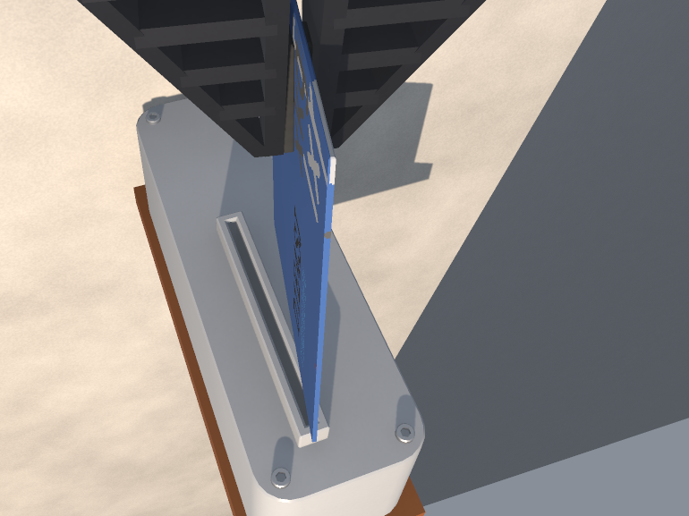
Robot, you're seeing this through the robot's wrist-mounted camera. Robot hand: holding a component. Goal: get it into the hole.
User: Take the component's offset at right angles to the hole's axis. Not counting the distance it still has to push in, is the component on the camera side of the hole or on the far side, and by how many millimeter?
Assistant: On the camera side, 6.1 mm.
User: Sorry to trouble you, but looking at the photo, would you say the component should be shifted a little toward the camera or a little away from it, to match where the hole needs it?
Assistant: away
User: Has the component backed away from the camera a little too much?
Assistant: No
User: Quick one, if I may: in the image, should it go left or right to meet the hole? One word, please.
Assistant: left
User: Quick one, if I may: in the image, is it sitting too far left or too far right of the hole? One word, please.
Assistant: right
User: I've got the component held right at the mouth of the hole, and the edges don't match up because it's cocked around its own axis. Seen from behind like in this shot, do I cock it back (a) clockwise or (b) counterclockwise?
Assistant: b
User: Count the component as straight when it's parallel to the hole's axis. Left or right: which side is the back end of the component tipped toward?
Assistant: Left
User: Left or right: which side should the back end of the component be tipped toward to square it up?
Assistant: Right
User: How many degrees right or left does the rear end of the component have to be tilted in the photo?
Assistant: 2° right.
